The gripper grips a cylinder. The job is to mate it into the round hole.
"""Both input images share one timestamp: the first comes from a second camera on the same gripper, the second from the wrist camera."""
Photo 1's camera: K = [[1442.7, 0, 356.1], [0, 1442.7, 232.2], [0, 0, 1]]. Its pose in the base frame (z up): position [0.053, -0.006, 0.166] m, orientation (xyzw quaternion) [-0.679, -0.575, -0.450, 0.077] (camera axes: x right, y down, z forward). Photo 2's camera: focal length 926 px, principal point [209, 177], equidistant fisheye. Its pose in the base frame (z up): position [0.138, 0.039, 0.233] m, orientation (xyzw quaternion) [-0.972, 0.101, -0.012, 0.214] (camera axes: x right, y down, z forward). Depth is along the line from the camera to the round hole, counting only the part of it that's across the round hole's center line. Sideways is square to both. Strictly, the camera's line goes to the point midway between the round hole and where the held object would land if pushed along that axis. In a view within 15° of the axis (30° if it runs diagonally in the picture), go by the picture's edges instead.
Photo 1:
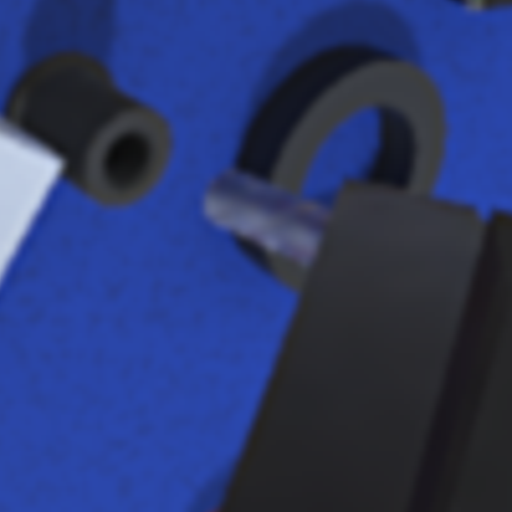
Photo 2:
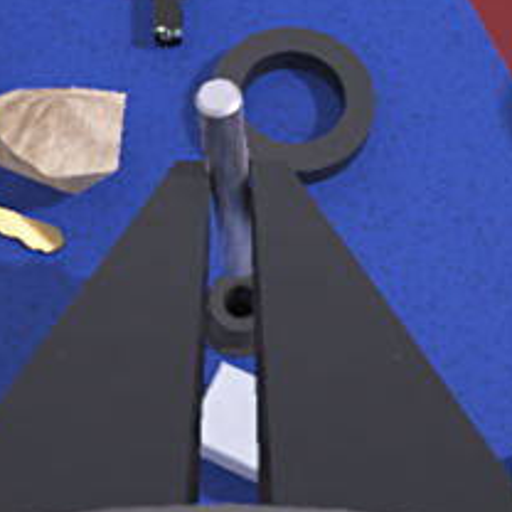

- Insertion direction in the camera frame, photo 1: [-0.70, -0.41, 0.58]
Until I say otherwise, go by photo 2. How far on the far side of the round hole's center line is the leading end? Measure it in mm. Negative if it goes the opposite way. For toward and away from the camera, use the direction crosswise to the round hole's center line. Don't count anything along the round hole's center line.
4.6
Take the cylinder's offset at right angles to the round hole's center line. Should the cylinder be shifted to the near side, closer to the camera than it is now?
Yes
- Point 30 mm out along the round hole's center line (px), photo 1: [270, 246]
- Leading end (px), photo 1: [219, 193]
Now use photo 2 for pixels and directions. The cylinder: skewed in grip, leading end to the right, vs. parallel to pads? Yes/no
Yes
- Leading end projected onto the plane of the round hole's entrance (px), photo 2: [239, 282]
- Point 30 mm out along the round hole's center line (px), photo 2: [242, 259]
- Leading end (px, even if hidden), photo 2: [240, 263]
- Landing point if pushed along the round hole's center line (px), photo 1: [156, 154]
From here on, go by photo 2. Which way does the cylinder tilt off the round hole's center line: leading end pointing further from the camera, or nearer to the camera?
Nearer
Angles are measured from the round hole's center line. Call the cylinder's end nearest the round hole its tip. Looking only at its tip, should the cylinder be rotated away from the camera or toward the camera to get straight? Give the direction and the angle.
Away from the camera, 6°
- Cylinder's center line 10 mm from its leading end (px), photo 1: [273, 217]
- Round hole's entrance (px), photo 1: [131, 159]
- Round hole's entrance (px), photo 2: [240, 300]
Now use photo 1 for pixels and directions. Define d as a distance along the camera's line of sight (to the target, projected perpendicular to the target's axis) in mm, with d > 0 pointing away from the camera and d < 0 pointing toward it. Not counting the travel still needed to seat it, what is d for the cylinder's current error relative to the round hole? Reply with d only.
3.9
